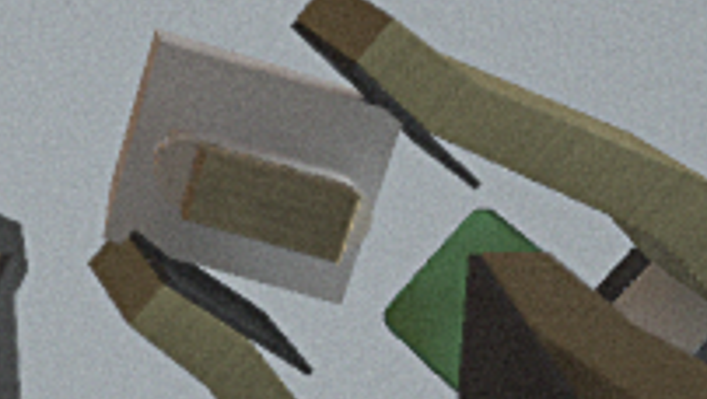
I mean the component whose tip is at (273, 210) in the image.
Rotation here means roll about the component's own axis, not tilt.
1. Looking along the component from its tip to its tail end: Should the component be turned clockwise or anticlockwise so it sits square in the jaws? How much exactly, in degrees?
24° clockwise

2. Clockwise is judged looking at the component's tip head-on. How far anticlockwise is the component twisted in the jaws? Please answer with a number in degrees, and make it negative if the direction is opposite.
24

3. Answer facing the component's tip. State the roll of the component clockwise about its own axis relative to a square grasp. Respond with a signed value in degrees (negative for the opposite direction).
-24

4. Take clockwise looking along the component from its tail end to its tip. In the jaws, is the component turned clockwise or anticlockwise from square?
clockwise
